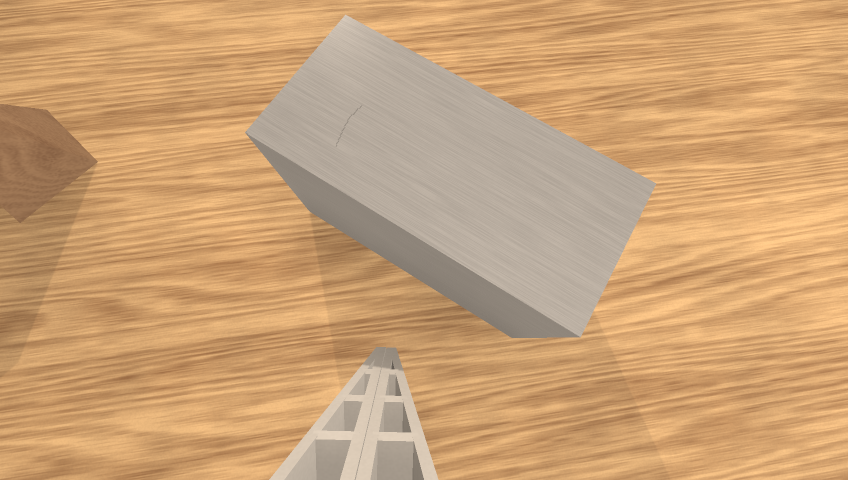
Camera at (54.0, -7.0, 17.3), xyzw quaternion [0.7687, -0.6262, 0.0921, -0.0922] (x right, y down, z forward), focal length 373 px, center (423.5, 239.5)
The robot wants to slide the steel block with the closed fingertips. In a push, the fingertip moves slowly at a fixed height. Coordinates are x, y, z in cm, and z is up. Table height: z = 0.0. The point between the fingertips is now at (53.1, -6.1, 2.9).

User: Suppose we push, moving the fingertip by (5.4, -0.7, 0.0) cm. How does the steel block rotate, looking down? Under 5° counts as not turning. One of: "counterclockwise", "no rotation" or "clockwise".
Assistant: no rotation

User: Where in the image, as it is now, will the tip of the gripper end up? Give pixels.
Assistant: (433, 223)

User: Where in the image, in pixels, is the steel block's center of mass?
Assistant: (441, 200)

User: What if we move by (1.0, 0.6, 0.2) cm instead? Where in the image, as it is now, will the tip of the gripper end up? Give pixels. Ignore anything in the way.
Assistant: (375, 327)

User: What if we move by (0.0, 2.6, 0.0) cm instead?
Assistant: (316, 342)

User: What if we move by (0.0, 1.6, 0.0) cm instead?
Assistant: (344, 348)

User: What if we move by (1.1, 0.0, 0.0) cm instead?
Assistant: (392, 327)
